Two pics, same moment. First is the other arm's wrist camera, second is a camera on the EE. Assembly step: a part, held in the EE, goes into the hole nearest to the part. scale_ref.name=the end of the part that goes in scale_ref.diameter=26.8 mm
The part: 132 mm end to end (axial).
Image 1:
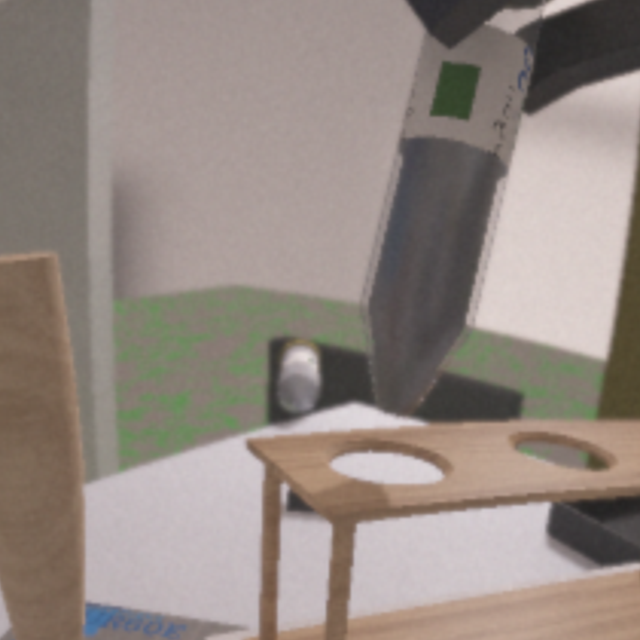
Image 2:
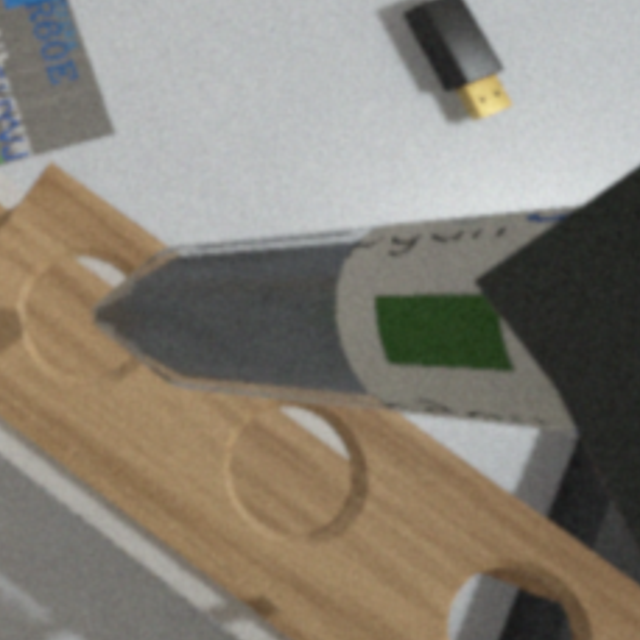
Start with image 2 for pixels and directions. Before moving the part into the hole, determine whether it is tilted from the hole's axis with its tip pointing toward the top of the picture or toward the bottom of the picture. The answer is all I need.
Up

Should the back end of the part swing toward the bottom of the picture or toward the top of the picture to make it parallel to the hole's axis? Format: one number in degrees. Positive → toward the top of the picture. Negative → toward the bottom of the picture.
2

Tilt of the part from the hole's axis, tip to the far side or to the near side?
Near side

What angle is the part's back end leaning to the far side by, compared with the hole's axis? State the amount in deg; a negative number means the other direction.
19

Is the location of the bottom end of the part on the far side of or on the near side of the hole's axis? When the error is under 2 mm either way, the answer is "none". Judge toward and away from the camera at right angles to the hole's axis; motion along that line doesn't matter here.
none
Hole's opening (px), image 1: (387, 460)
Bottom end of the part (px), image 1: (392, 417)
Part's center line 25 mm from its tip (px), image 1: (416, 315)
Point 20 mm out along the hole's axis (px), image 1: (395, 379)
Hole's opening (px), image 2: (86, 316)
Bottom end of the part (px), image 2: (103, 315)
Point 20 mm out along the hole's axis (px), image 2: (119, 314)
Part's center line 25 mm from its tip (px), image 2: (192, 316)
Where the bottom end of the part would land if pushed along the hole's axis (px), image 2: (87, 316)
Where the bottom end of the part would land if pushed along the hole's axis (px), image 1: (388, 460)
